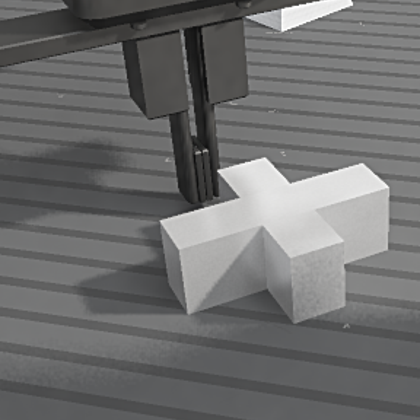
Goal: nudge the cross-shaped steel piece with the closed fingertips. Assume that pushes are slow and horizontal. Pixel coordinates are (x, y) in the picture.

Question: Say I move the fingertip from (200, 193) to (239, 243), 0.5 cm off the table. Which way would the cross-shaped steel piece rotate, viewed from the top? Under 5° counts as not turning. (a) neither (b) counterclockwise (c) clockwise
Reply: b
